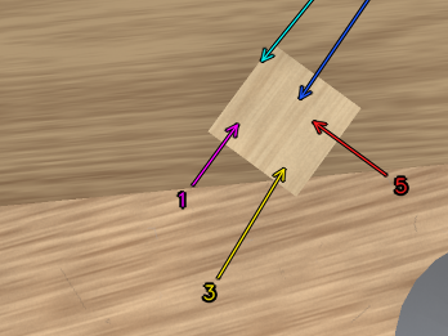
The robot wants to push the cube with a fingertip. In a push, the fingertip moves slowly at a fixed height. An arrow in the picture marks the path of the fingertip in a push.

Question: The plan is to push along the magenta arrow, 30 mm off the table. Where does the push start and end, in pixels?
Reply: From [192, 185] to [237, 125]

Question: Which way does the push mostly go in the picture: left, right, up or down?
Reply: up

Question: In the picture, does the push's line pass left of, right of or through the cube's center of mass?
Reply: Left of it

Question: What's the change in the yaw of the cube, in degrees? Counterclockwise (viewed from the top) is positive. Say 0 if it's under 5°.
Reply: -27
